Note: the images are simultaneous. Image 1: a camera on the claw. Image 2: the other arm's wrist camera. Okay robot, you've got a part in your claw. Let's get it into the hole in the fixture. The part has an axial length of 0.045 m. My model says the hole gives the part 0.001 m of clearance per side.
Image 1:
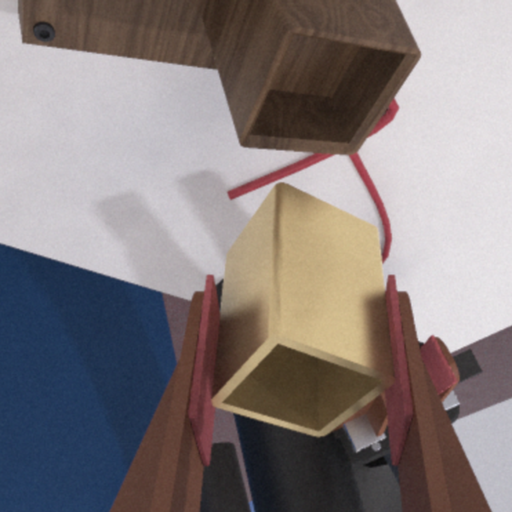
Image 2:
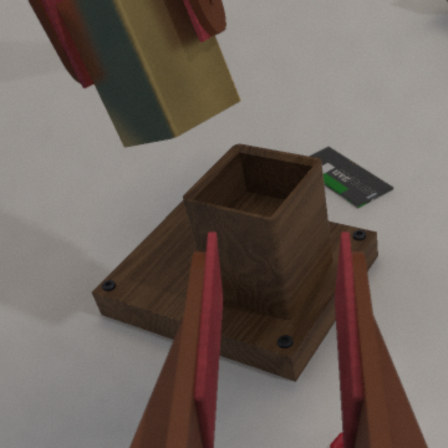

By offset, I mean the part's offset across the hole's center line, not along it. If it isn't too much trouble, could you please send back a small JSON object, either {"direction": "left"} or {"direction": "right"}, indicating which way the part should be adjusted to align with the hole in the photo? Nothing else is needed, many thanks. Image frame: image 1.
{"direction": "right"}

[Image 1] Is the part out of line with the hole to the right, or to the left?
left

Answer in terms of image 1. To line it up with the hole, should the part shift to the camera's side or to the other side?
the camera's side

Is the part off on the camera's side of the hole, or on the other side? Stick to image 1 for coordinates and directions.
the other side

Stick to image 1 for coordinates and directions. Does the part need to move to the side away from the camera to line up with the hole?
No

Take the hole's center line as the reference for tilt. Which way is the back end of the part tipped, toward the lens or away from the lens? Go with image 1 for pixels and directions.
Toward the lens

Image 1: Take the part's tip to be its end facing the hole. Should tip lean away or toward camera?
toward

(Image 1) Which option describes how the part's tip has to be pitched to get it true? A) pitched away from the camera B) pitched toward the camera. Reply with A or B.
B

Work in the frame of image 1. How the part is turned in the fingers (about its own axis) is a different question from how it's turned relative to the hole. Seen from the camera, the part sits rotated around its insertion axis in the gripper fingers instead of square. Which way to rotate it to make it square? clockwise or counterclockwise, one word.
counterclockwise

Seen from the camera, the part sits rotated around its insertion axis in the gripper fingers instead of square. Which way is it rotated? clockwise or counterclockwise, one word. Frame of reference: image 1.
clockwise

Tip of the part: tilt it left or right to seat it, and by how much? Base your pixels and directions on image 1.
Left by 11°

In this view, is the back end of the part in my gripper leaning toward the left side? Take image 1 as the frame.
Yes

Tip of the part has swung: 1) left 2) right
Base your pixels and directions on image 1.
2

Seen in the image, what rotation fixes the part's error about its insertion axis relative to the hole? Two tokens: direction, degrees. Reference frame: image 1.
anticlockwise 9
